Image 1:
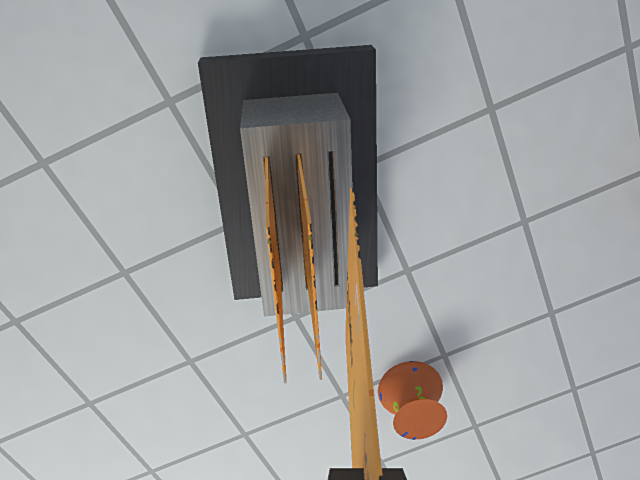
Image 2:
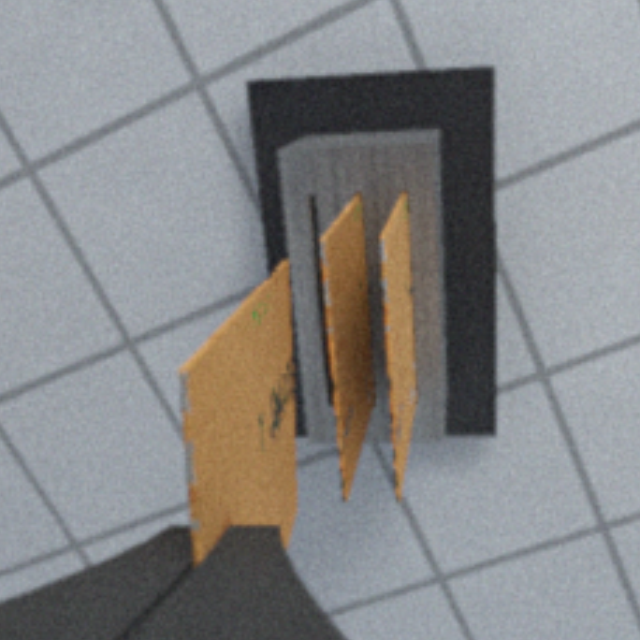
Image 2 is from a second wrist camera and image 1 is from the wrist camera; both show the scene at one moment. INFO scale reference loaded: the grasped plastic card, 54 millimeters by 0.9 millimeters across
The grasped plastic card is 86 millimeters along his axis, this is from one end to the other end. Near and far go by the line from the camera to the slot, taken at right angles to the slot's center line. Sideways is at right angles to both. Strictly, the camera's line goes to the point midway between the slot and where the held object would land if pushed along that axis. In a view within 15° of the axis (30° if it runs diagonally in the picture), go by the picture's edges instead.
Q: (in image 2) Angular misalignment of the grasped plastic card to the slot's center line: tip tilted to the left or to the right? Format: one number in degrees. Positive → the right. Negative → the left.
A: -2

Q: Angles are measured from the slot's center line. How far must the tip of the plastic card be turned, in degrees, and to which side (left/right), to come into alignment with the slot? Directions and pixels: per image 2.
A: 2 degrees, right

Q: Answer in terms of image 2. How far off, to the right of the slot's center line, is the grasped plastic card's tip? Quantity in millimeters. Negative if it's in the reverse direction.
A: 3.1

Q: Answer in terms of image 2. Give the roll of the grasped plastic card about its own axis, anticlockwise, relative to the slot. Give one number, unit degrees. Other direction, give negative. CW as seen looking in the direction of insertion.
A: -3

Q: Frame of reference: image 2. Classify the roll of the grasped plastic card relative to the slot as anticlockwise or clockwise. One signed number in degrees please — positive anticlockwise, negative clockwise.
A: -3

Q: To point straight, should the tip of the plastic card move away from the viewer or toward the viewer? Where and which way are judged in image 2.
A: toward

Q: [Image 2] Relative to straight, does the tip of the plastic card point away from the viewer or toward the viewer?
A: away

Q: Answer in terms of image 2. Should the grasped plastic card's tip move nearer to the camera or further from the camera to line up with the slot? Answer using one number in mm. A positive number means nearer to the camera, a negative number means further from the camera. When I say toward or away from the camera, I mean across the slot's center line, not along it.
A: 5.1

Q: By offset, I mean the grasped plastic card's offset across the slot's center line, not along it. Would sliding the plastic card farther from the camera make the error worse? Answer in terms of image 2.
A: Yes

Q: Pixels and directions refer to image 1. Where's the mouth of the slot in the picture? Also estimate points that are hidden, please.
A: (334, 223)

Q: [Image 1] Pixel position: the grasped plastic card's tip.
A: (349, 267)

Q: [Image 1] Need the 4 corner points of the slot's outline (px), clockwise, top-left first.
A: (328, 154), (332, 154), (338, 283), (335, 284)

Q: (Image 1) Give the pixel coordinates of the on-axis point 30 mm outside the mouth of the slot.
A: (344, 265)

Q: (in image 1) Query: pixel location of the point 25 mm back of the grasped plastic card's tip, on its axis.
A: (353, 325)

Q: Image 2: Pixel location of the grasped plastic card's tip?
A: (291, 390)

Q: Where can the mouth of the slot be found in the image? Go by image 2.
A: (322, 307)

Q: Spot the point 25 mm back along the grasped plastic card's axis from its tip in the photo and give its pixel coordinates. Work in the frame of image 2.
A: (275, 428)

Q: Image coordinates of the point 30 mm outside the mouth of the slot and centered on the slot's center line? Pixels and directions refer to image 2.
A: (299, 345)

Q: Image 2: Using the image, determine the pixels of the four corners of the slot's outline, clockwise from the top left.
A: (309, 200), (315, 200), (333, 403), (328, 403)

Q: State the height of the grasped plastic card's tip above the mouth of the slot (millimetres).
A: 41.3

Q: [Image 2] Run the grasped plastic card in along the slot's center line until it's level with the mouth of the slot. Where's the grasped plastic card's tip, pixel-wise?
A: (323, 329)

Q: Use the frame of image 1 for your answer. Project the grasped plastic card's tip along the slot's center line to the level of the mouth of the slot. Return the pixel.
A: (333, 208)

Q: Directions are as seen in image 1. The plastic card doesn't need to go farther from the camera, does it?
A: Yes, it does.

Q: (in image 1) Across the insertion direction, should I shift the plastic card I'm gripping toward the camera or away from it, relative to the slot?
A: I should shift it away from the camera.
